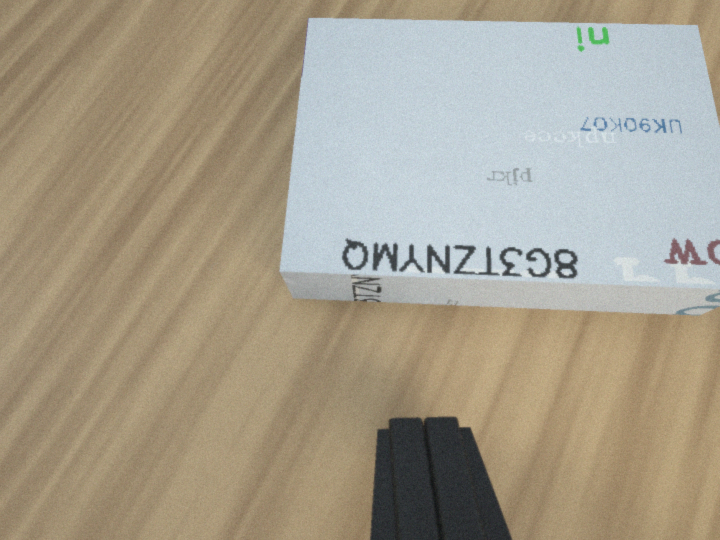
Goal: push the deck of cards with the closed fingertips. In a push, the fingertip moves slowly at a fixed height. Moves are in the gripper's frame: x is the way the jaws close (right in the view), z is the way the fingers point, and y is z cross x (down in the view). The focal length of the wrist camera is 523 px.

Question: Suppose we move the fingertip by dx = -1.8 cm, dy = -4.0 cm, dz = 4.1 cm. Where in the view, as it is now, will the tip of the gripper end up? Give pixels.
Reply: [330, 201]

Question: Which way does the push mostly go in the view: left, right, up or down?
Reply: up

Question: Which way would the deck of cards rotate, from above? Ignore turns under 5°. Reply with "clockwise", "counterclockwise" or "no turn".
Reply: clockwise

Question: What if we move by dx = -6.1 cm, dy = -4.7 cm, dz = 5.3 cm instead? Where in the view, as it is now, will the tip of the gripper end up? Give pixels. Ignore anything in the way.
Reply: [165, 164]

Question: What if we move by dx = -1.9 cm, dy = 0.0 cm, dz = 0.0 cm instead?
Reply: [326, 454]

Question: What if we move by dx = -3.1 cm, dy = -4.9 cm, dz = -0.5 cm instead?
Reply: [226, 241]
